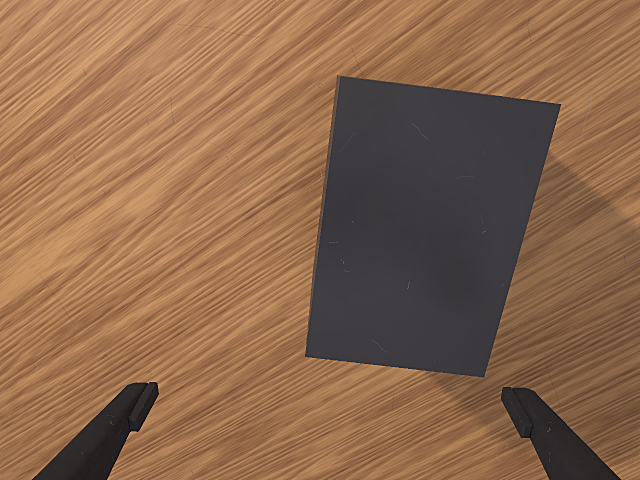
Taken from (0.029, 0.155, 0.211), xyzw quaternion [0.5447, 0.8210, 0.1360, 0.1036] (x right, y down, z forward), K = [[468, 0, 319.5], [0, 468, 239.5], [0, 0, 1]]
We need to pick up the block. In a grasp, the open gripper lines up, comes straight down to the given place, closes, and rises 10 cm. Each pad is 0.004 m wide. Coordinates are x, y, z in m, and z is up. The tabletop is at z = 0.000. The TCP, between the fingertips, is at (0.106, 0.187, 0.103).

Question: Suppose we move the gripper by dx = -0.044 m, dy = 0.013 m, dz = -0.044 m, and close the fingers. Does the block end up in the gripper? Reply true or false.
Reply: true

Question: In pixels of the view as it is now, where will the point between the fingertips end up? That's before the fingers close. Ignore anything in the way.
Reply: (415, 220)

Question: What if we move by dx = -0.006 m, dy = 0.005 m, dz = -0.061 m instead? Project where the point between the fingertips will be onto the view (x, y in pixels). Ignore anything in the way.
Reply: (348, 284)

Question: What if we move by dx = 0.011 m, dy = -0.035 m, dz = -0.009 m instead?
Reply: (205, 360)

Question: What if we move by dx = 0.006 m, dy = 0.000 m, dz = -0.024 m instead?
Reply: (321, 357)

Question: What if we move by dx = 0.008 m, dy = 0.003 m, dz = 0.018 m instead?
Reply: (325, 464)

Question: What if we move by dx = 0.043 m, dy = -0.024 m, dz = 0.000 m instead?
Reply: (200, 472)

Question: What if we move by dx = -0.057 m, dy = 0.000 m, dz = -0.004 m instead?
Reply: (418, 204)

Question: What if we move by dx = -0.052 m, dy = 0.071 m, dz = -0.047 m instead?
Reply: (572, 261)

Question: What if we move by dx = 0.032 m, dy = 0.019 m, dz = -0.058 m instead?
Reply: (340, 375)
